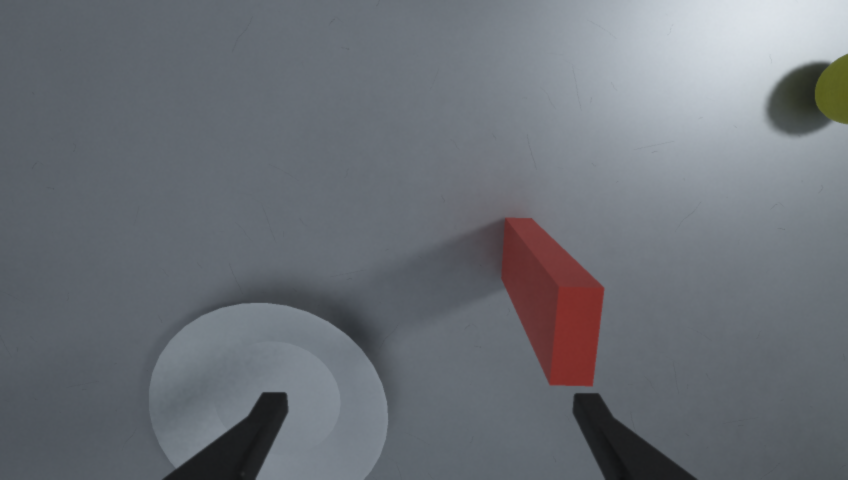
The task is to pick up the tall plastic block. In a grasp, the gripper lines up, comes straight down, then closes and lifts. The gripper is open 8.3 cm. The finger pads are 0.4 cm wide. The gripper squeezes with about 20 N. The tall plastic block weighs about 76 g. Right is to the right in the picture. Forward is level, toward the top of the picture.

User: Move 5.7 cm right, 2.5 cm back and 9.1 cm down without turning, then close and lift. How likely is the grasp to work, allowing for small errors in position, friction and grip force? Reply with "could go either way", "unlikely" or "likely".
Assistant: could go either way
